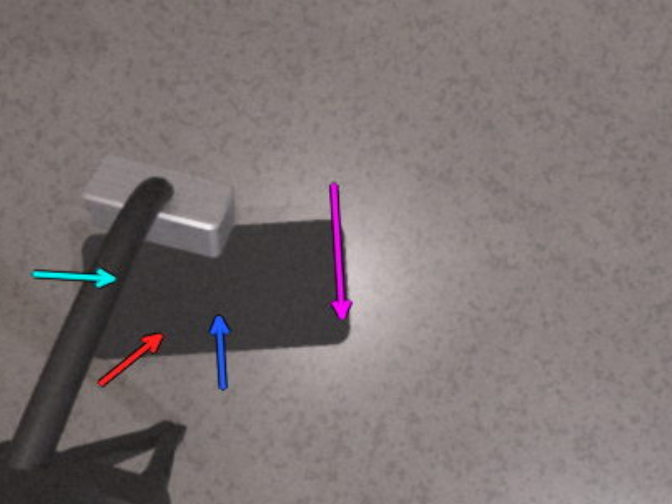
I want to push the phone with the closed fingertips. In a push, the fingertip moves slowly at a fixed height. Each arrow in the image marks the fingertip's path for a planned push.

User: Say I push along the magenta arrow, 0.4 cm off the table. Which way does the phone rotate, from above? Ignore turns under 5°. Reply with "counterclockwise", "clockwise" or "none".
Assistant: clockwise
